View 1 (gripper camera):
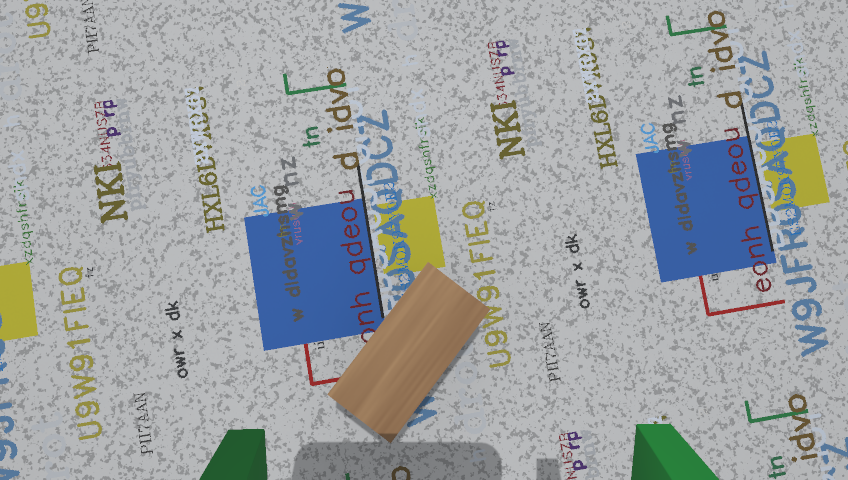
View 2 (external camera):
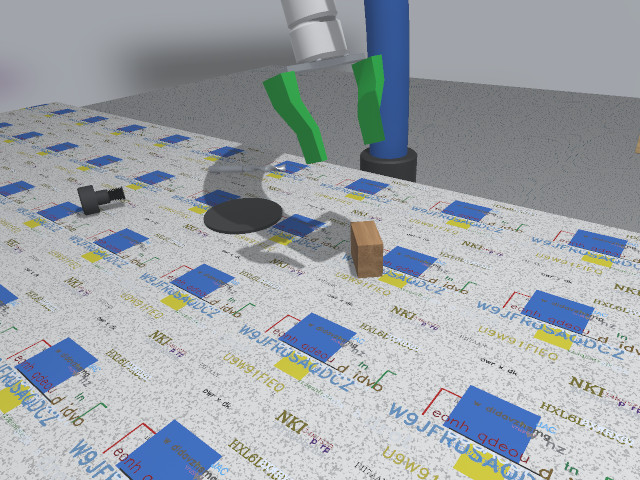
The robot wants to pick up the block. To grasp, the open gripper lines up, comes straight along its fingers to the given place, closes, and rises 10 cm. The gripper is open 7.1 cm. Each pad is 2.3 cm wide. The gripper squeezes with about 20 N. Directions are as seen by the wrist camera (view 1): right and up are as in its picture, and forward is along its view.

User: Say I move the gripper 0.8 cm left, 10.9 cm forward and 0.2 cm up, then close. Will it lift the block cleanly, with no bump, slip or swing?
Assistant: Yes

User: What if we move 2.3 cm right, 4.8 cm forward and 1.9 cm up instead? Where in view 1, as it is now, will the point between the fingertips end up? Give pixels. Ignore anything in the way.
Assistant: (529, 343)

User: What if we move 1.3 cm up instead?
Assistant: (451, 413)

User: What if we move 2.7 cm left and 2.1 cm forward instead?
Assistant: (326, 447)

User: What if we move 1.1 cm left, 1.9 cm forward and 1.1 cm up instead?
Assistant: (396, 399)

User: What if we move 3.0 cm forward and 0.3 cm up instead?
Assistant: (446, 423)
